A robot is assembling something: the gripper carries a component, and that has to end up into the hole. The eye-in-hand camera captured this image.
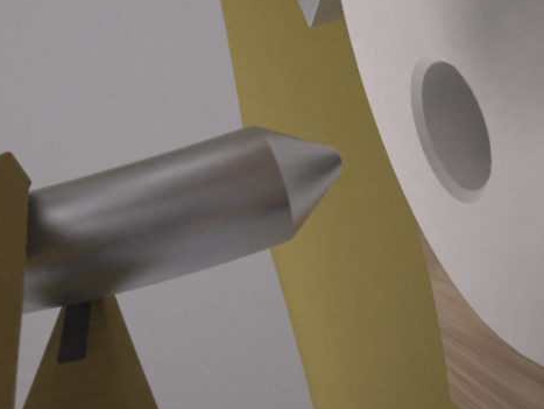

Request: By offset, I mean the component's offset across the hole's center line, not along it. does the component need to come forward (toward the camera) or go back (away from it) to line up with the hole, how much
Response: forward, 2.8 mm
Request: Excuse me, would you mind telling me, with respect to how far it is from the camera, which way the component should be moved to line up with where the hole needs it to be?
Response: Nearer the camera
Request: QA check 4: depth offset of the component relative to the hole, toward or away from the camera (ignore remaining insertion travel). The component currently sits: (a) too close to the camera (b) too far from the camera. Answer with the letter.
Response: b
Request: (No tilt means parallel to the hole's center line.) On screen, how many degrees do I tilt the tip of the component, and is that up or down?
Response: 1.6°, down
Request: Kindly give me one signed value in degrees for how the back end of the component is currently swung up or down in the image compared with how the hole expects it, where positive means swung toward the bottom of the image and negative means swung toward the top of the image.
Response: +1.6°
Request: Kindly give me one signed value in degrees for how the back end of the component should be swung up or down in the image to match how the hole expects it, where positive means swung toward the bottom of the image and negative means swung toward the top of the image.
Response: -1.6°
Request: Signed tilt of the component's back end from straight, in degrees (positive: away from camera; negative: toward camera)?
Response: -5.7°
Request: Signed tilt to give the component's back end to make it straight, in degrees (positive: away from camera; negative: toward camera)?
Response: +5.7°
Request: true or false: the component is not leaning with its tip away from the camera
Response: false
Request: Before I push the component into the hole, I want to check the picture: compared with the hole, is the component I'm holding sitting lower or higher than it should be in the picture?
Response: higher
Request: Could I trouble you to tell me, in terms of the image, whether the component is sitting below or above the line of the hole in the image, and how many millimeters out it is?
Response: Above, 2.6 mm
